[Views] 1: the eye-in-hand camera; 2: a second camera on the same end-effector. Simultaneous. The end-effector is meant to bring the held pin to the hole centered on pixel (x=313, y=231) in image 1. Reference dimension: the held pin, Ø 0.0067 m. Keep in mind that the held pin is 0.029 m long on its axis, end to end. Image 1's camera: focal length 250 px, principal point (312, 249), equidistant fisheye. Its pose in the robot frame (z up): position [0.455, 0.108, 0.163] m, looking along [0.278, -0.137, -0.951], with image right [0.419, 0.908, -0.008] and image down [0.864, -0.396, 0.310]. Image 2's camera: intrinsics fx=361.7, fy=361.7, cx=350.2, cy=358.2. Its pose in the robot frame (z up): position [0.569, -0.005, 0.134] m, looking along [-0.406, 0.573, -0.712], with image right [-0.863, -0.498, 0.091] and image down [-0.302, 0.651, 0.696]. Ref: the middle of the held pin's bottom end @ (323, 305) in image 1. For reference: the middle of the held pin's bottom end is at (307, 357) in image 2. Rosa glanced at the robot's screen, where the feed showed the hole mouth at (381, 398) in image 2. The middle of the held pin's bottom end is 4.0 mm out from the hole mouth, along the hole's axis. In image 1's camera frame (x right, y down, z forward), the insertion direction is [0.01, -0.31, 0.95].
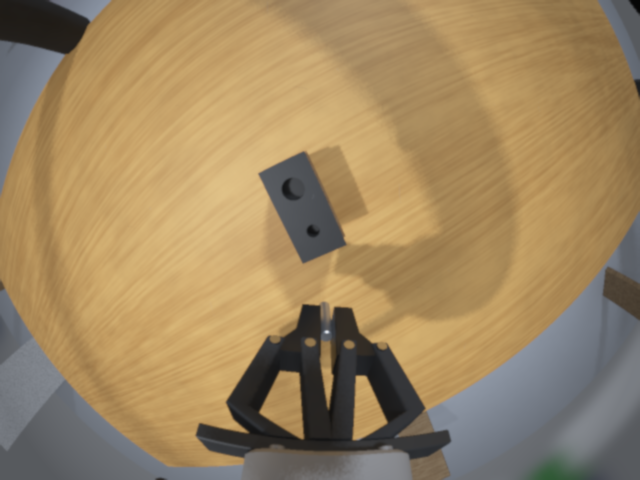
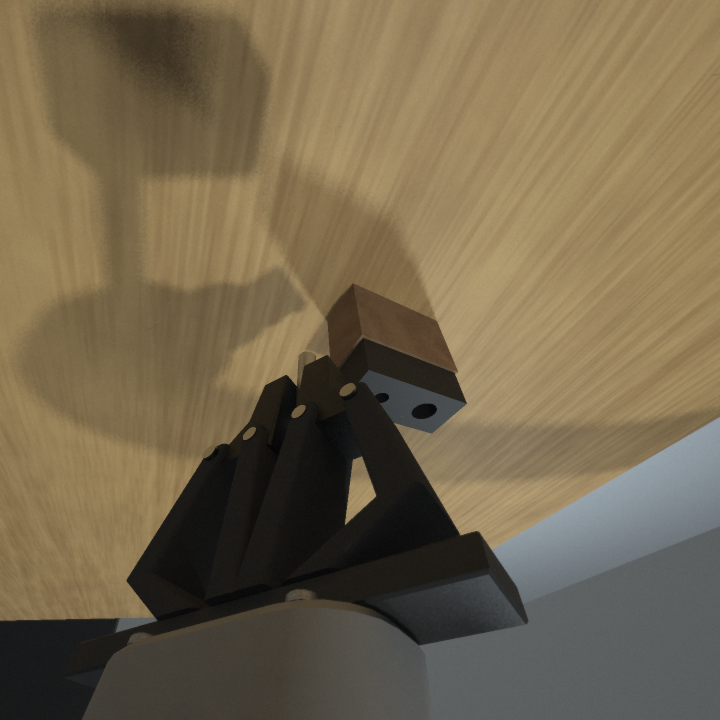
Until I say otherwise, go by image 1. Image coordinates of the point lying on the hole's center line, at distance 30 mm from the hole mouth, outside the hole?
(312, 247)
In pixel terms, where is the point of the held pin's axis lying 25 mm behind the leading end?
(325, 332)
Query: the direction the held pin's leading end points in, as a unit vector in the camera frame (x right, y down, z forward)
[0.00, -0.34, 0.94]
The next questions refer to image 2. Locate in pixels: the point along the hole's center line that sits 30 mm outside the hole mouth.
(392, 456)
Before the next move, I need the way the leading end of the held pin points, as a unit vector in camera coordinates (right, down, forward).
[-0.07, -0.68, 0.73]
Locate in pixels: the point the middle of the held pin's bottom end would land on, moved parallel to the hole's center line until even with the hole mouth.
(307, 350)
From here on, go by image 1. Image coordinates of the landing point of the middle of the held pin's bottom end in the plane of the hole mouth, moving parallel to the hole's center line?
(323, 302)
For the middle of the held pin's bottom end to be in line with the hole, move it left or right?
left
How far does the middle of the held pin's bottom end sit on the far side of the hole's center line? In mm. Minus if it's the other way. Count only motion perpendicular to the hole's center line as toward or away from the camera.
+44
